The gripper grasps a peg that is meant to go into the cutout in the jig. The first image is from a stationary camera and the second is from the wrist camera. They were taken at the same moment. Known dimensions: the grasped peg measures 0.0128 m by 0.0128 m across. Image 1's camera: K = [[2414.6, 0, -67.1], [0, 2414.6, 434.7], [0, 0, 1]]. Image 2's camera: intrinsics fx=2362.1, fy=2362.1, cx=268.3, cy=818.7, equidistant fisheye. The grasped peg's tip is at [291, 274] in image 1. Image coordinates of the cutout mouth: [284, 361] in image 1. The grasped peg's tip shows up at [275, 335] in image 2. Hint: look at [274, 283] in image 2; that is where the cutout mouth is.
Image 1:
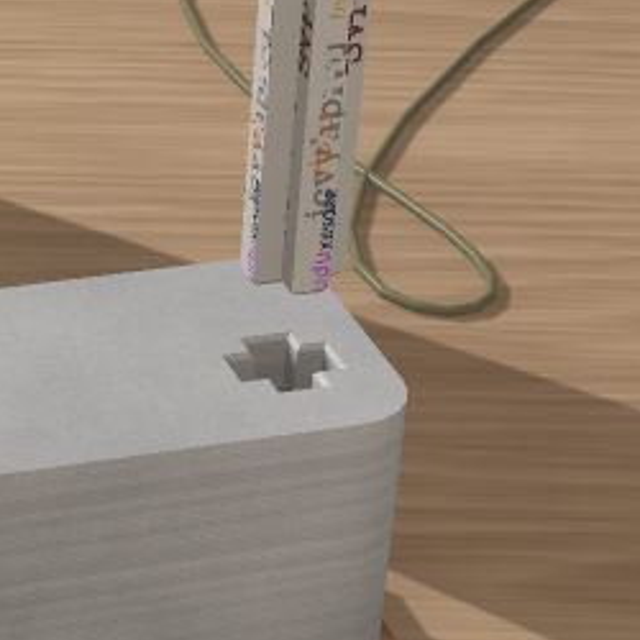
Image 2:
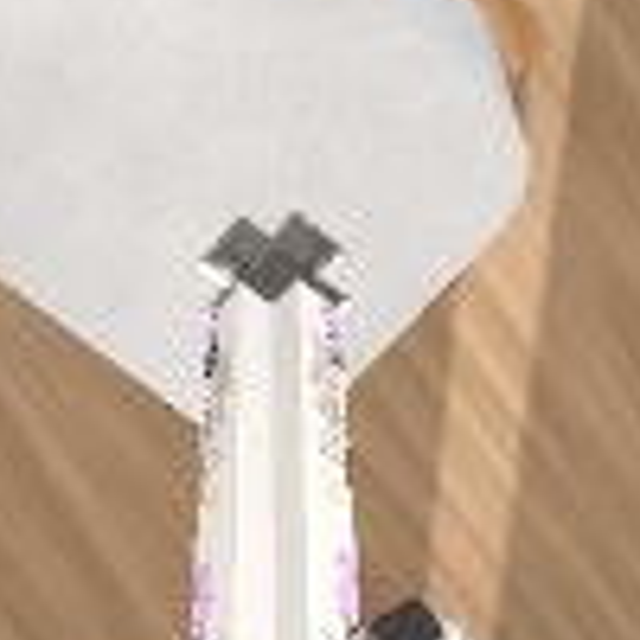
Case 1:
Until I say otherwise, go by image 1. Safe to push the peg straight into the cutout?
Yes. It's lined up and straight, so guide it straight in.

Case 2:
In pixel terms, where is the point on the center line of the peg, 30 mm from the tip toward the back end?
[309, 66]

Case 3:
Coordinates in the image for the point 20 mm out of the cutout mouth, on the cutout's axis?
[295, 230]

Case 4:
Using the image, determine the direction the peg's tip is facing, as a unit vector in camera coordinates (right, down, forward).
[0.00, 0.85, 0.53]

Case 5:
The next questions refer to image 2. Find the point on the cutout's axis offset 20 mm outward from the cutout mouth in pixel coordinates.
[275, 363]

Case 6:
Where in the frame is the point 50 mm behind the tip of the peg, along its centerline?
[277, 590]

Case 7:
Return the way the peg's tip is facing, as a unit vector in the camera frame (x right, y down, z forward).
[0.00, -0.58, 0.81]

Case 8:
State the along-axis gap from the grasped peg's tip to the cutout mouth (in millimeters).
13.4 mm

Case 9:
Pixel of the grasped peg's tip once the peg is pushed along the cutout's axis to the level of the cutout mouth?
[274, 283]

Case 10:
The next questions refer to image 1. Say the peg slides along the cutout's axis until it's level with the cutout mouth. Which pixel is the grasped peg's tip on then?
[284, 361]
